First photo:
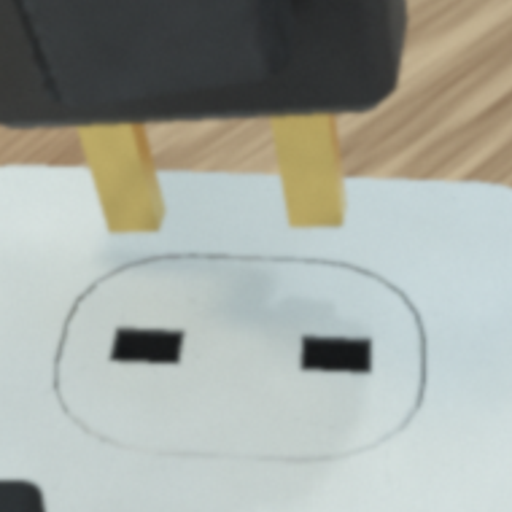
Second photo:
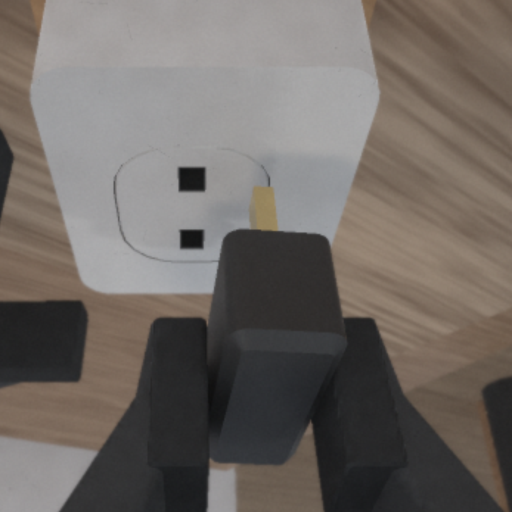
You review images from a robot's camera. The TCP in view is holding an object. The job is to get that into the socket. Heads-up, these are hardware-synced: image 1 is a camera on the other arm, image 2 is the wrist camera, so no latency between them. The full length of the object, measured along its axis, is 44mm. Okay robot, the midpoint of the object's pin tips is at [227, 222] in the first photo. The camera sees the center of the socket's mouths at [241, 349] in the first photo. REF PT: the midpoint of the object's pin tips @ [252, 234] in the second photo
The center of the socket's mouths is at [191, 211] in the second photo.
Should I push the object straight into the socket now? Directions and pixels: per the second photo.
Not yet. Swing the object's tail end 9° away from the camera, pivoting on its tip. Roll it 5° counterclockwise, as seen from its tail end. Shift the object 13.2 mm left and 1.9 mm away from the camera. Then push it straight in.
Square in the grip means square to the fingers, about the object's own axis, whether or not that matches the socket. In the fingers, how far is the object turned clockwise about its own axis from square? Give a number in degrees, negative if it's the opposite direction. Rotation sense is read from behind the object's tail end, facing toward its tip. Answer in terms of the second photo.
5
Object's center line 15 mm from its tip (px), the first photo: [203, 113]
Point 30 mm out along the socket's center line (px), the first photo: [236, 128]
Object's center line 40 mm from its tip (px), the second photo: [264, 394]
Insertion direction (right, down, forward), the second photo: [0.00, -0.87, 0.49]
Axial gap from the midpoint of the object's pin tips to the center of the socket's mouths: 8.2 mm
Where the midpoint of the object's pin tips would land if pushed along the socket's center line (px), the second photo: [250, 204]
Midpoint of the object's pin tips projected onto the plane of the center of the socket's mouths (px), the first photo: [228, 276]
